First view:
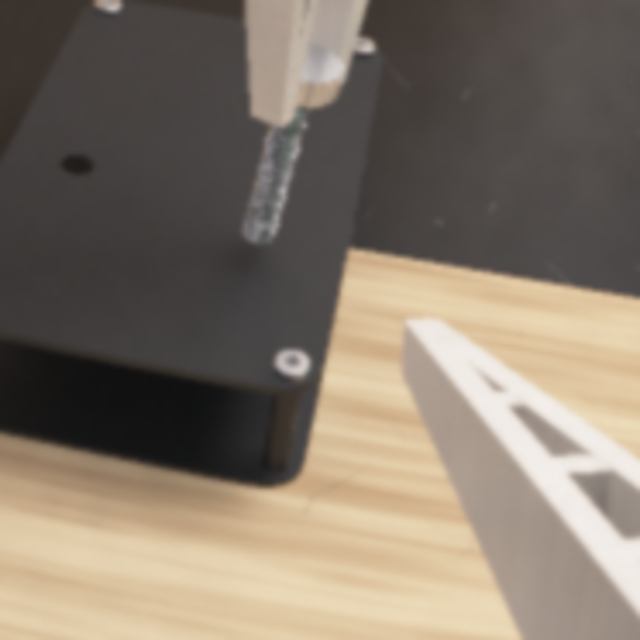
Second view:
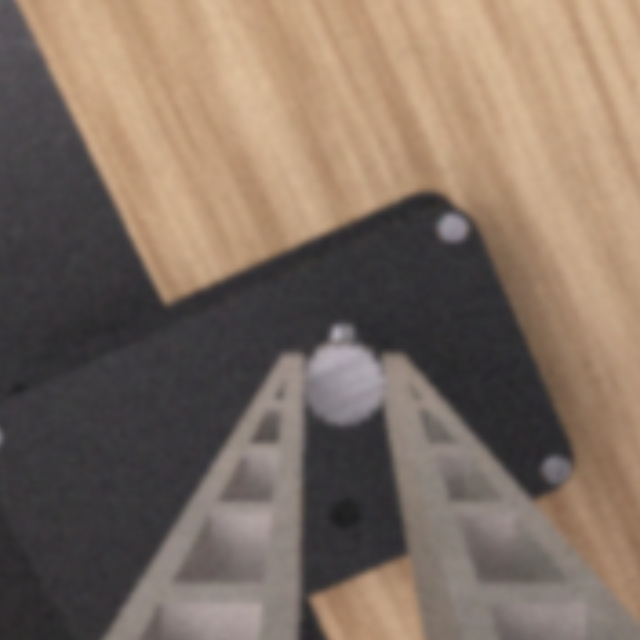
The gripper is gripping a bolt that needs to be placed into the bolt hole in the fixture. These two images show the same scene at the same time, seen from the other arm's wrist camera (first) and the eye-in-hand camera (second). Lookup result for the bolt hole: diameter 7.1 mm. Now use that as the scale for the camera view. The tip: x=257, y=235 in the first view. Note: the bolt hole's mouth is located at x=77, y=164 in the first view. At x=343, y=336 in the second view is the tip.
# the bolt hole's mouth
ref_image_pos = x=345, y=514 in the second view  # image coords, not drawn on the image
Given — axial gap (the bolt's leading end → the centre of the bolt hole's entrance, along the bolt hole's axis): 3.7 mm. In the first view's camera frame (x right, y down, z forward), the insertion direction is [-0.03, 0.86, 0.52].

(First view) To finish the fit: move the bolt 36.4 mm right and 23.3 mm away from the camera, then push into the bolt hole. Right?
No. That move goes the wrong way. Swing the bolt's rear end 6 deg left, pivoting on its tip. Shift the bolt 36.4 mm left and 23.3 mm away from the camera. Then push it straight in.
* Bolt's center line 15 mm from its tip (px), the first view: x=274, y=172
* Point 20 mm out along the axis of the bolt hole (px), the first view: x=81, y=81
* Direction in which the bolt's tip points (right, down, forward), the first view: [-0.15, 0.84, 0.52]
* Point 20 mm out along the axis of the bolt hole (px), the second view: x=351, y=562
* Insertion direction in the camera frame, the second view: [-0.03, -0.14, 0.99]
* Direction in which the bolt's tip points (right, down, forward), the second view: [0.04, -0.05, 1.00]
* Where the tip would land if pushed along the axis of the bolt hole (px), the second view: x=342, y=331
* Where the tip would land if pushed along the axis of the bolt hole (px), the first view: x=255, y=250
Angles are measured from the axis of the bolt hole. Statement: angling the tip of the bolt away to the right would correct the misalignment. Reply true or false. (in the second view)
false
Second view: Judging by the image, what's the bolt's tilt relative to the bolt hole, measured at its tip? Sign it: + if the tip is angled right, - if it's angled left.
3°
